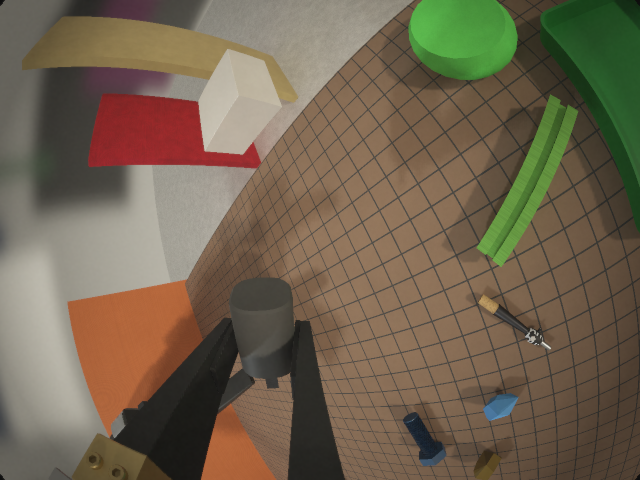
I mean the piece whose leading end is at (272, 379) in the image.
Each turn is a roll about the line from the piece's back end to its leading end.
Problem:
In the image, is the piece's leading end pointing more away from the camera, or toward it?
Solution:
away
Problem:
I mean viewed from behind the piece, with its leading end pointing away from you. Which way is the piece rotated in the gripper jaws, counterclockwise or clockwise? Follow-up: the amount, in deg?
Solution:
counterclockwise, 9 degrees
